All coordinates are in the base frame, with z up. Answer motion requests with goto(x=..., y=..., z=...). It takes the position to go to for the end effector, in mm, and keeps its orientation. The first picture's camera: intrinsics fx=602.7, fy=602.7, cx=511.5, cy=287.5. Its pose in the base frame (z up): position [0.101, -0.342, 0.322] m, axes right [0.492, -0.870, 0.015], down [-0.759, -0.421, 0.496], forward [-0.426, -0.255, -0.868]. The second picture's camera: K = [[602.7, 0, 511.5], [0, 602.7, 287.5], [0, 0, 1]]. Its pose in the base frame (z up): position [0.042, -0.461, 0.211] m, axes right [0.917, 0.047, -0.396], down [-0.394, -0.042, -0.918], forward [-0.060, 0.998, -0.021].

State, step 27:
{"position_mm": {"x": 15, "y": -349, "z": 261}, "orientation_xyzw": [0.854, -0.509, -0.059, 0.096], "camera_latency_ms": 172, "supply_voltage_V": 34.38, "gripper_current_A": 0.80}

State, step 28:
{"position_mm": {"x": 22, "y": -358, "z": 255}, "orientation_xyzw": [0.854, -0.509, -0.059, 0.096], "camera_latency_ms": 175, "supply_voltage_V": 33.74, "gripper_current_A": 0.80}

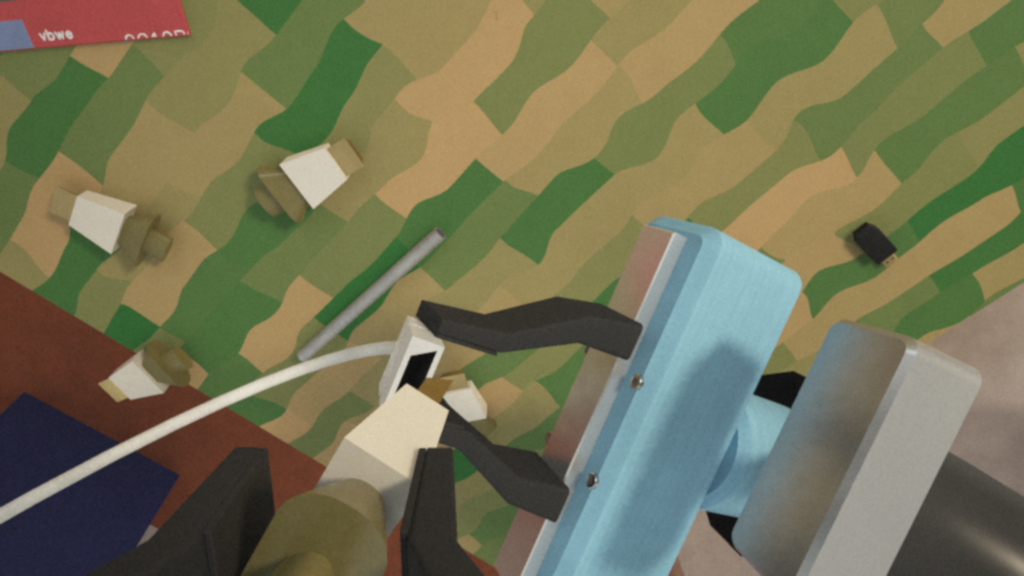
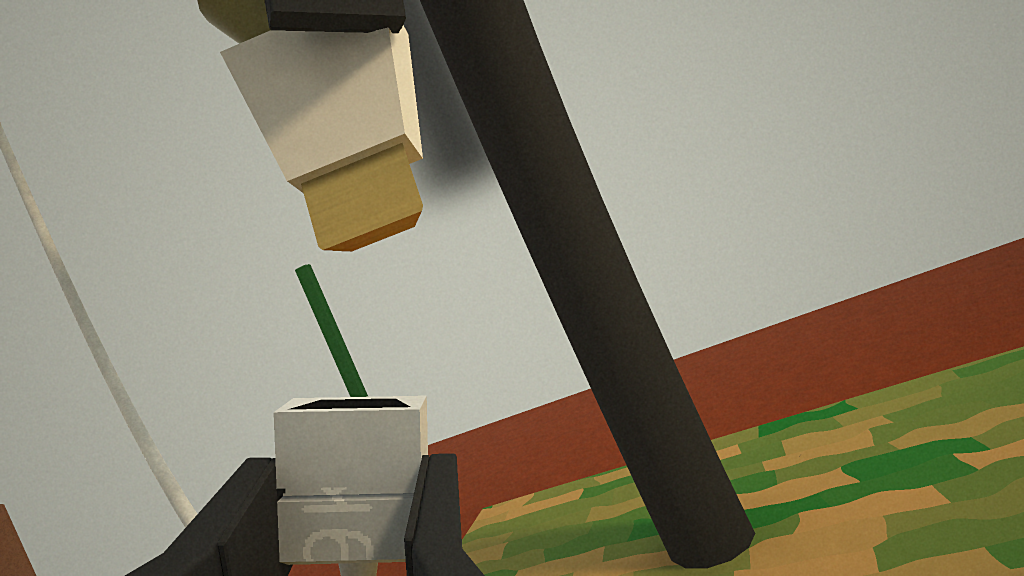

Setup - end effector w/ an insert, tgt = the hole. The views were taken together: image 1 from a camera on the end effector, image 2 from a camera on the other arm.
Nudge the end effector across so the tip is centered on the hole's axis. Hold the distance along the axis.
goto(x=18, y=-359, z=257)
